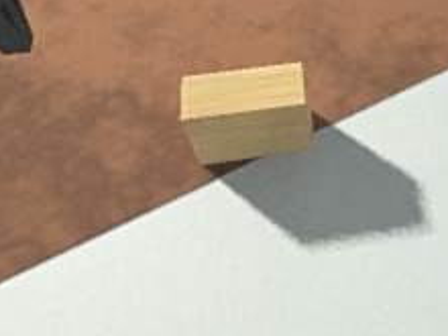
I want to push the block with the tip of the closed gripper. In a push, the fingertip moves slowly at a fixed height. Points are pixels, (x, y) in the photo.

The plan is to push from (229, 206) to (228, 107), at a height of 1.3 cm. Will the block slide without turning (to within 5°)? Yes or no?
No
